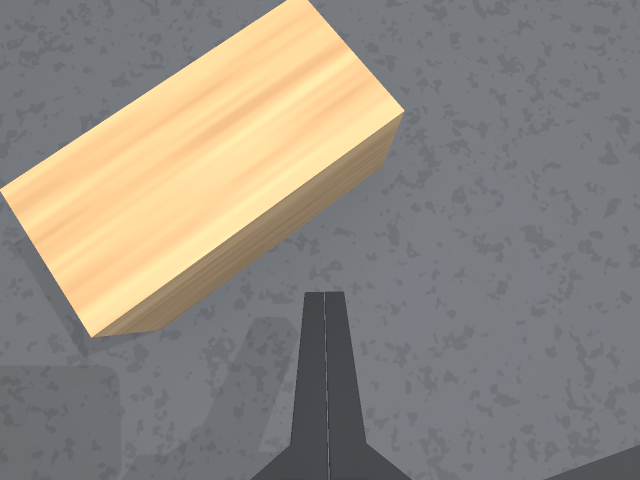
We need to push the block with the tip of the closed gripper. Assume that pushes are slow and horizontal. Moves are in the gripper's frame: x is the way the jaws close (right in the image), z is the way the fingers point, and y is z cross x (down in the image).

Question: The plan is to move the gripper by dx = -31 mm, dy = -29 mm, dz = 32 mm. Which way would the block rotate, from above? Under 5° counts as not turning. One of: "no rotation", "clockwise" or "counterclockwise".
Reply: no rotation

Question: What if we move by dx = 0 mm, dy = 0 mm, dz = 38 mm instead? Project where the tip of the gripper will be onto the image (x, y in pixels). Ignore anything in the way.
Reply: (322, 232)

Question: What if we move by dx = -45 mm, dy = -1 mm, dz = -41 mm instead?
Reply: (122, 445)

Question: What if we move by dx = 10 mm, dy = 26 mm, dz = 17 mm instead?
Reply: (351, 319)
